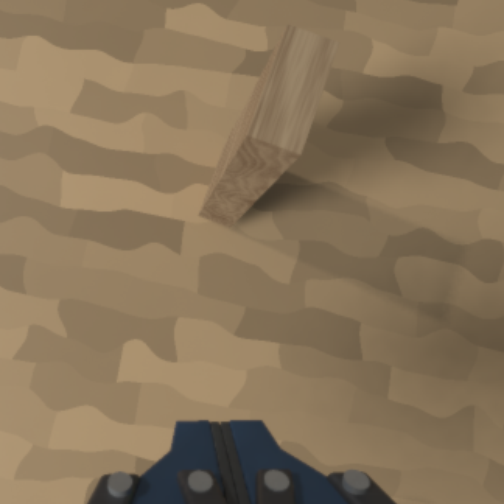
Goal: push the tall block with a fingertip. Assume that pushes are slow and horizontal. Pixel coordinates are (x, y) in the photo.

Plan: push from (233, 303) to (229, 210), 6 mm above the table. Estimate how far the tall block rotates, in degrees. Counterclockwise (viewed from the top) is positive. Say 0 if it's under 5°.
0
